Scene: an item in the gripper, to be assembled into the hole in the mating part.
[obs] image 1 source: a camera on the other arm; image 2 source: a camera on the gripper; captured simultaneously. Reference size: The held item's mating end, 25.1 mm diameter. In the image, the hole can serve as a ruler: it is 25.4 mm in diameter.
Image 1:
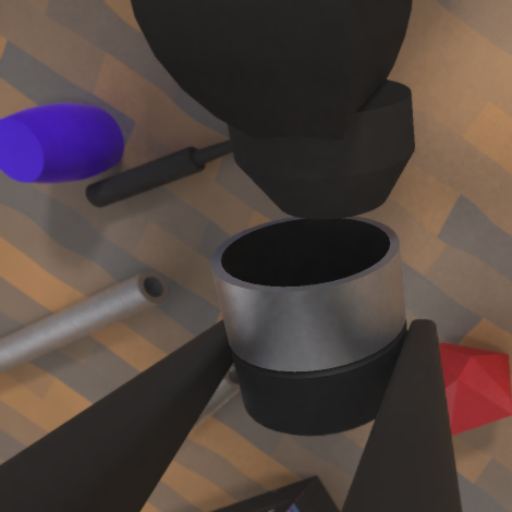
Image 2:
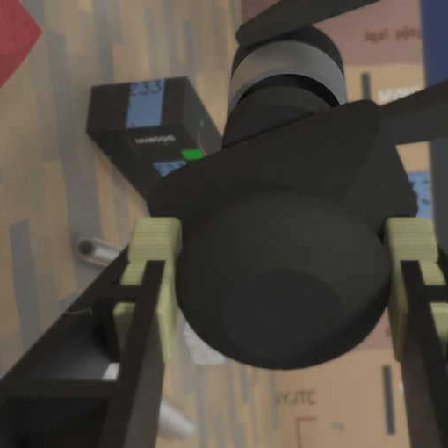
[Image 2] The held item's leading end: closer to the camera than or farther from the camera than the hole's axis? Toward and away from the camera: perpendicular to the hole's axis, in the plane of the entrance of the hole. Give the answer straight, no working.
closer

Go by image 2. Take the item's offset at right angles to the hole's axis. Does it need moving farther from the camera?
Yes.

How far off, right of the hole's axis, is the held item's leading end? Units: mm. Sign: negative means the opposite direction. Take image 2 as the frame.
-1.2

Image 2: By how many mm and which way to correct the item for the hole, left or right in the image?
1.2 mm right
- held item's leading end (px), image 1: (333, 199)
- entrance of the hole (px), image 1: (308, 248)
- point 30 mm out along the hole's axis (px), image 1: (276, 46)
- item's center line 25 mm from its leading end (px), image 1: (310, 19)
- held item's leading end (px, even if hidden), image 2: (282, 123)
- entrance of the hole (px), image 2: (288, 124)
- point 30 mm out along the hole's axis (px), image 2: (288, 198)
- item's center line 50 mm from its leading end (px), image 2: (282, 267)
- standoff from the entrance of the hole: 8.6 mm
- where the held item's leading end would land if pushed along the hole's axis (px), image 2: (282, 104)
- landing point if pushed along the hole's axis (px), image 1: (340, 251)

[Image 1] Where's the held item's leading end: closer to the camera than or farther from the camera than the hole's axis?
closer
